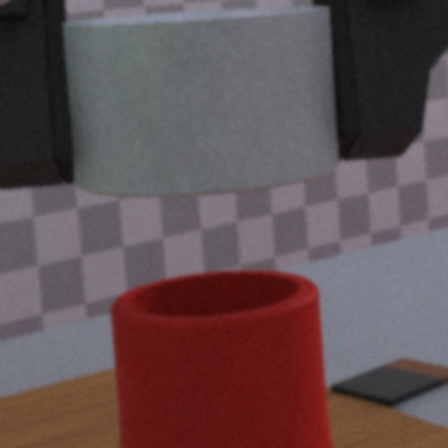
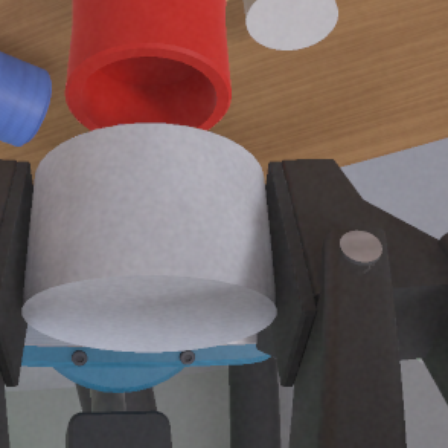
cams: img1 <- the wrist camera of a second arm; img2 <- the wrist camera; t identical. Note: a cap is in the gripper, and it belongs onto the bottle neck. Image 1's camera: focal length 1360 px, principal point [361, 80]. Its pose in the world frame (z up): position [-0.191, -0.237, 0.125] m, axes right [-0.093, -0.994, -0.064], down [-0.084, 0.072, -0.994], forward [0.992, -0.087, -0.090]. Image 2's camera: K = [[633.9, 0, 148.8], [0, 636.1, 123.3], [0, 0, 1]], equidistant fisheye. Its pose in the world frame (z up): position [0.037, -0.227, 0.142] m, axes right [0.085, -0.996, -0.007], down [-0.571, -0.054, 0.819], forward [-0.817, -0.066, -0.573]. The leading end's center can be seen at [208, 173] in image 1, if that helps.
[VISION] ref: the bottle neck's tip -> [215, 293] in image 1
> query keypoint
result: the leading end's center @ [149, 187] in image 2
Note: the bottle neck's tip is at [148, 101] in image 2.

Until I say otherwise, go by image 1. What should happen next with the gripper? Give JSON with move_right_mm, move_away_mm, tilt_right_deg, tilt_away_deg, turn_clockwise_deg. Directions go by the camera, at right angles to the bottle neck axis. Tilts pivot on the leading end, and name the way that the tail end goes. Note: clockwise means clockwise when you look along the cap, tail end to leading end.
{"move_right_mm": -0.2, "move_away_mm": 0.0, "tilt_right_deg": 0, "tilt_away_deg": 0, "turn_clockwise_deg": 0}
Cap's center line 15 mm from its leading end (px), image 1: [199, 42]
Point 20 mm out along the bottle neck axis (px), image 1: [202, 121]
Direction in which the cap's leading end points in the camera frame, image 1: [0.06, 0.99, 0.09]
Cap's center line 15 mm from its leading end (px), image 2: [149, 296]
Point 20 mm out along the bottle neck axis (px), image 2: [147, 229]
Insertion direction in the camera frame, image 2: [0.01, -0.82, 0.57]
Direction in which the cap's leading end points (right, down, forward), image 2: [0.00, -0.82, 0.57]
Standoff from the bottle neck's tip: 14 mm
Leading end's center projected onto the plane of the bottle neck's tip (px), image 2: [150, 101]
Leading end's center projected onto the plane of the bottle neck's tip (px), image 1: [217, 293]
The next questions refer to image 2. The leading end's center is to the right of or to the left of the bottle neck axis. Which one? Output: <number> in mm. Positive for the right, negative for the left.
0
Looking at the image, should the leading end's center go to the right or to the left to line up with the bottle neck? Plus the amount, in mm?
0 mm
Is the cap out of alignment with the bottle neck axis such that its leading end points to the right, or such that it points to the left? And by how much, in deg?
0°
